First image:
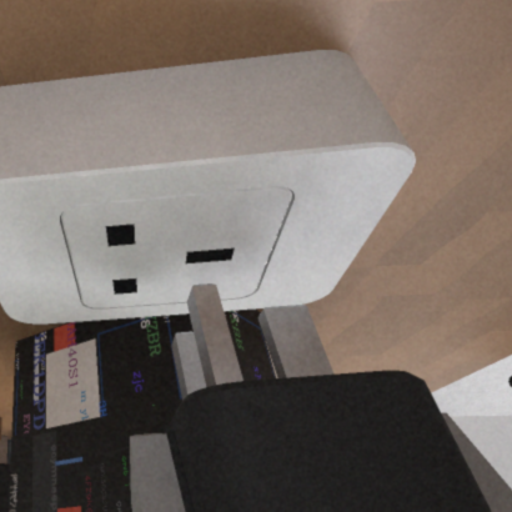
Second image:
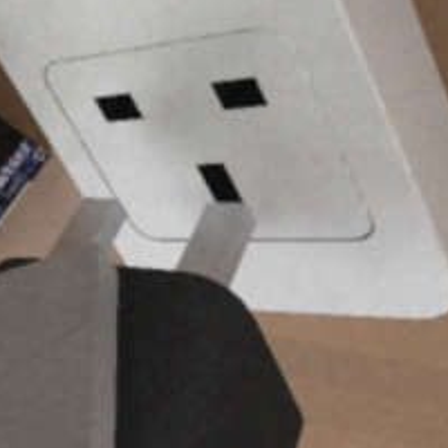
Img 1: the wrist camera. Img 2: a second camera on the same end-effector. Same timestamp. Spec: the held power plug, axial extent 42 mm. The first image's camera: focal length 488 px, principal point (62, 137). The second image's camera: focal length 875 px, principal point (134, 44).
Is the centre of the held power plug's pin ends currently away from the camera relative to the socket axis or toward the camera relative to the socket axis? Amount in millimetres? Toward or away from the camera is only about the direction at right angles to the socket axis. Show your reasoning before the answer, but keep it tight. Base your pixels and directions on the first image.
The first image: leading end at (241, 312), socket at (171, 259)
The second image: leading end at (189, 251), socket at (201, 149)
Let g be the gap along the axis, d the offset away from the first image's camera, and s the offset to the right in the first image
s ≈ 10.7 mm
In the first image it looks 11.2 mm out along the axis: 0.9 g + 0.44 d - 0.03 s = 11.2
In the second image it looks 6.0 mm across the axis (right is positive): -0.56 d + 0.83 s = 6.0
Solving: g = 10.3 mm, d = 5.1 mm
Final answer: away, 5.1 mm
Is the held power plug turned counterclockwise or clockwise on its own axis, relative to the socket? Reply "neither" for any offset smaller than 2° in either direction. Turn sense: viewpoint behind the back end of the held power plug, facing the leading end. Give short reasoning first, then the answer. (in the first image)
Across its leading end, its midline runs from (180, 316) to (302, 307)
Matched to the socket, that would run from (179, 318) to (303, 305)
So it's rolled about 5° clockwise
Final answer: clockwise
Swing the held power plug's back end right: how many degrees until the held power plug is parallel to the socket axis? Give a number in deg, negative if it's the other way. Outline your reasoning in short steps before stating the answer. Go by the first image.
Leading end at (241, 312)
20 mm back along its center line: (278, 434)
If it were straight, that would be at (274, 435)
The difference has a component of 4.7 px right
At about 6.55 px/mm, that's 4.7 / 6.55 = 0.7 mm
Its back end leans asin(0.7 / 20) = 2° that way, so its leading end points left
Final answer: -2
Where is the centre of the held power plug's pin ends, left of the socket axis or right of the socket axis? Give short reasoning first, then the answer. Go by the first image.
Leading end at (241, 312), socket at (171, 259)
Gap along the axis ≈ 10.3 mm
Pushed straight in, it lands at (227, 261)
Its miss has a component of 54.7 px right
Scale that way ≈ 5.13 px/mm
Offset = 54.7 / 5.13 = 10.7 mm
Final answer: right
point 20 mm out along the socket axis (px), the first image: (190, 365)
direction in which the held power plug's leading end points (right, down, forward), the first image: [-0.06, -0.75, 0.66]
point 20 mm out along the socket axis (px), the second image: (147, 244)
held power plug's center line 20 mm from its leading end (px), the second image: (136, 362)
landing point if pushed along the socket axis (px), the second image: (213, 204)
